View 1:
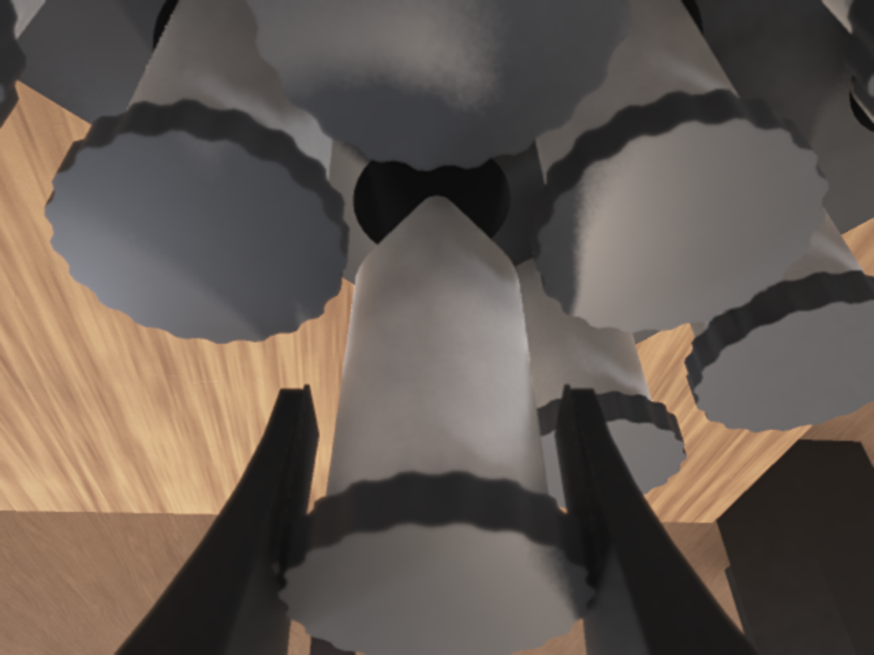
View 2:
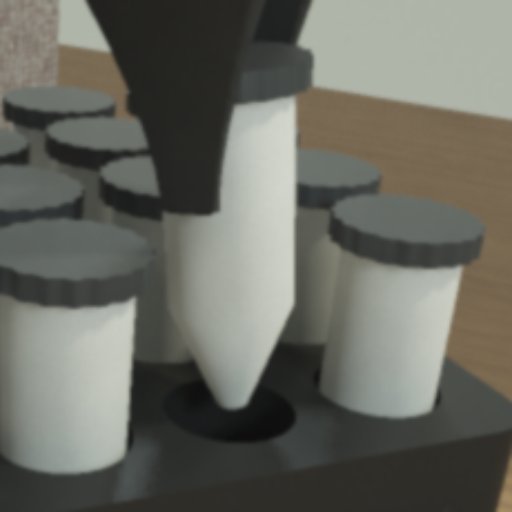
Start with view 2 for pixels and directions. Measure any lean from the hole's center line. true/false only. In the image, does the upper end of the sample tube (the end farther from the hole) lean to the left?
true

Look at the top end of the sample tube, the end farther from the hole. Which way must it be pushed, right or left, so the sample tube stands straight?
Right

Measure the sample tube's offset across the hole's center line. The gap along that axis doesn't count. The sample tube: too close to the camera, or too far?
Too far

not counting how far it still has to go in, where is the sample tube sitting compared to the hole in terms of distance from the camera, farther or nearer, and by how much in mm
farther, 0.8 mm

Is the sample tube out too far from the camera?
Yes
